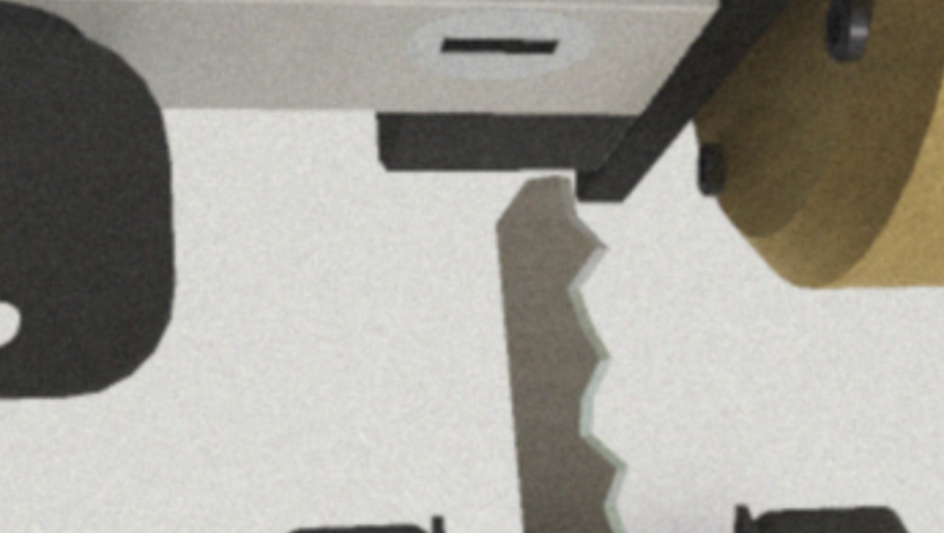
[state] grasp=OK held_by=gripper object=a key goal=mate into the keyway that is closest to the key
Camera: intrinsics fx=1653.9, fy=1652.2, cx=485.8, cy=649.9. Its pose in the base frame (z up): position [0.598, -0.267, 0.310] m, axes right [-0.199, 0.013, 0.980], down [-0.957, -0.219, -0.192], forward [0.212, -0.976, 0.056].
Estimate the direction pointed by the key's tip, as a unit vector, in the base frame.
[0.93, 0.36, 0.09]
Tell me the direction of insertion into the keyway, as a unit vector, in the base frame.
[0.96, 0.21, 0.15]
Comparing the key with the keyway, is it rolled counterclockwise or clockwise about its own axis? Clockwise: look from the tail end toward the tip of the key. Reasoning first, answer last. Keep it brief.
Across its tip, its midline runs from (533, 180) to (564, 175)
Matched to the keyway, that would run from (532, 179) to (564, 177)
So it's rolled about 34° counterclockwise
Answer: counterclockwise
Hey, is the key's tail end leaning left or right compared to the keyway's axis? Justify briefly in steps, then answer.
Tip at (548, 178)
20 mm back along its center line: (570, 435)
If it were straight, that would be at (558, 433)
The difference has a component of 12.5 px right
At about 12.68 px/mm, that's 12.5 / 12.68 = 1.0 mm
Its tail end leans asin(1.0 / 20) = 3° that way, so its tip points left
Answer: right
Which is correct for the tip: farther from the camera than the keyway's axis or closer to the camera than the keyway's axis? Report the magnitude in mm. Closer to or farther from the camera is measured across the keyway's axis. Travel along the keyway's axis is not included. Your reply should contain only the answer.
2.1 mm farther
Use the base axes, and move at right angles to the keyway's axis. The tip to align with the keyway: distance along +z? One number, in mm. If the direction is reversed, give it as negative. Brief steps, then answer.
Move right ≈ -3.4 mm, along [-0.17, 0.06, 0.98]
Move farther from the camera ≈ -2.1 mm, along [0.20, -0.98, 0.09]
z: -3.4 × 0.98 + -2.1 × 0.09 = -3.5 mm
Answer: -3.5
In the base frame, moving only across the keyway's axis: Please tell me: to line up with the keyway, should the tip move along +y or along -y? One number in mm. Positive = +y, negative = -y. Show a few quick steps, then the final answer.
Move right ≈ -3.4 mm, along [-0.17, 0.06, 0.98]
Move farther from the camera ≈ -2.1 mm, along [0.20, -0.98, 0.09]
y: -3.4 × 0.06 + -2.1 × -0.98 = 1.9 mm
Answer: 1.9
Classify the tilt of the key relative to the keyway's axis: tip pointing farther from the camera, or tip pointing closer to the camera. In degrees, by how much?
9 degrees closer
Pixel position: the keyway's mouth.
(499, 45)
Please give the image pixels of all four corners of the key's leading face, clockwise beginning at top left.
(526, 179), (557, 174), (570, 177), (540, 181)
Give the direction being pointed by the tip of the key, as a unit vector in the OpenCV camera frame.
[-0.09, -0.98, -0.15]
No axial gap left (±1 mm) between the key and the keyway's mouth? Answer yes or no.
no
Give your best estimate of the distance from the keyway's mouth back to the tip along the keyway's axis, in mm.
9.8
